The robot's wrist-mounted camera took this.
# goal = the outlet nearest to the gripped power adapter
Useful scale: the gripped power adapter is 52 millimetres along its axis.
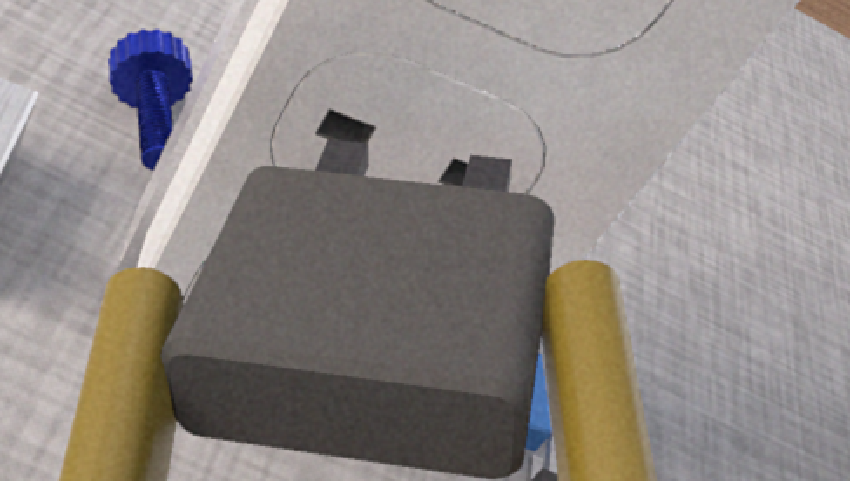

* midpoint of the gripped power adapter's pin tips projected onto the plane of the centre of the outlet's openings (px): [421, 119]
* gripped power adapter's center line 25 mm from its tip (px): [386, 265]
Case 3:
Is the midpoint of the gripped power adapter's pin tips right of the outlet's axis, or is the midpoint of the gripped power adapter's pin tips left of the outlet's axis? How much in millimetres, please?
1.9 mm right
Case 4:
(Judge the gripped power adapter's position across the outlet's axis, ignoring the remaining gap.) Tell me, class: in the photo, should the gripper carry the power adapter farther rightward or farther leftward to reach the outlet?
It should carry it farther leftward.
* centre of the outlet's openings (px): [407, 154]
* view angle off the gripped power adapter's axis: 38°
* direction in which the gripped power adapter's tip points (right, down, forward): [0.18, -0.57, 0.80]
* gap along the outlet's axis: 9.4 mm
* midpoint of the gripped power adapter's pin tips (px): [419, 157]
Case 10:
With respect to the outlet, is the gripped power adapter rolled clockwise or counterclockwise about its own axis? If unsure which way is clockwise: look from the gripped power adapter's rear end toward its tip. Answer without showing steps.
counterclockwise
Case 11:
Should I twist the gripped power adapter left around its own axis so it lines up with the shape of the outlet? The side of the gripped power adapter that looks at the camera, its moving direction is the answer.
no
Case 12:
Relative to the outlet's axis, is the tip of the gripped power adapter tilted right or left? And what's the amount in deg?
9° right
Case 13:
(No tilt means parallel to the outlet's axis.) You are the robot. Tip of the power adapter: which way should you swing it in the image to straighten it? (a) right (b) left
b
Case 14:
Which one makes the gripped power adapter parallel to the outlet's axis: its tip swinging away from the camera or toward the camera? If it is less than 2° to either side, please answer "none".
toward
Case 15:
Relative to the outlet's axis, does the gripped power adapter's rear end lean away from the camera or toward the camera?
toward
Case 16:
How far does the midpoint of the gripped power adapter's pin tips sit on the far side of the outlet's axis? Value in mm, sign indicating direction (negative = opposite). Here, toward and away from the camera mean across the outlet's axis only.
-7.6
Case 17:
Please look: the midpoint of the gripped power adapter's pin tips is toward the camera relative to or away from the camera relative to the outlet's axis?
toward
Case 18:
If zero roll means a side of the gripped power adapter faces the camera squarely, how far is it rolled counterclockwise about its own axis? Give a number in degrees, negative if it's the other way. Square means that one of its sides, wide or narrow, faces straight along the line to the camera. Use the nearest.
+14
